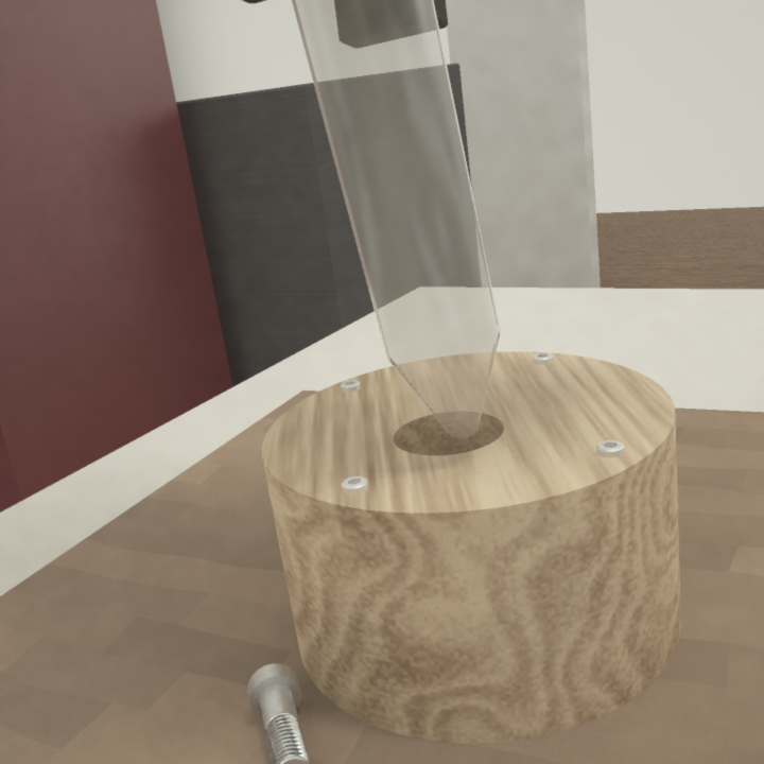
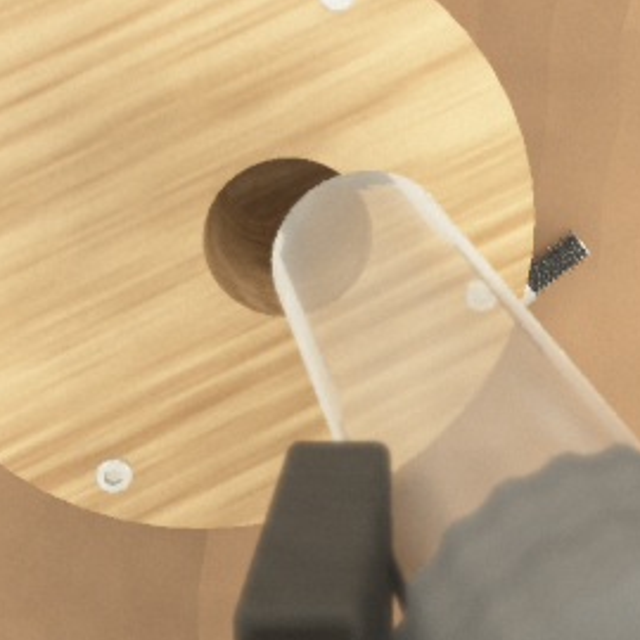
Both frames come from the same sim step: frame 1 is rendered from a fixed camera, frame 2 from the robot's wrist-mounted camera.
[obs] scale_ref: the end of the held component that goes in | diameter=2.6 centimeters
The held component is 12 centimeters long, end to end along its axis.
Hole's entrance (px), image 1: [448, 432]
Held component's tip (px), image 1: [463, 431]
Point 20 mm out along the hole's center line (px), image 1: [439, 355]
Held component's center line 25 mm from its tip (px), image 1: [441, 335]
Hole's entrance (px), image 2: [288, 238]
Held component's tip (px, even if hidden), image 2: [331, 204]
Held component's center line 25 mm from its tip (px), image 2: [365, 260]
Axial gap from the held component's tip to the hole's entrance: 3.4 mm
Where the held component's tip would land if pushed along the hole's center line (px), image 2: [330, 198]
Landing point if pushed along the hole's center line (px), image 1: [465, 444]
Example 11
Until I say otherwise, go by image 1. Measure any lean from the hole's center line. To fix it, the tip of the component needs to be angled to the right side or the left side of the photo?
It needs to be angled to the left side.
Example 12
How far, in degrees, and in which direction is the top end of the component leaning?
6.1° to the left
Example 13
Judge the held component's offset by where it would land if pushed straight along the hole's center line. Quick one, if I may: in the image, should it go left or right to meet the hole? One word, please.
left
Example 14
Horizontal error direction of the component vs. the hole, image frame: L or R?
R
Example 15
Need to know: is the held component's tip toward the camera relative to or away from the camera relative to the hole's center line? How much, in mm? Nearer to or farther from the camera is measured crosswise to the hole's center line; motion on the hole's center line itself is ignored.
Toward, 8.7 mm
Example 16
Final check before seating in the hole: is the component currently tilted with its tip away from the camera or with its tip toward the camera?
It is tilted with its tip 6.7° away from the camera.
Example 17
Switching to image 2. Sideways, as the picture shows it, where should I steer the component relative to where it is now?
Further left
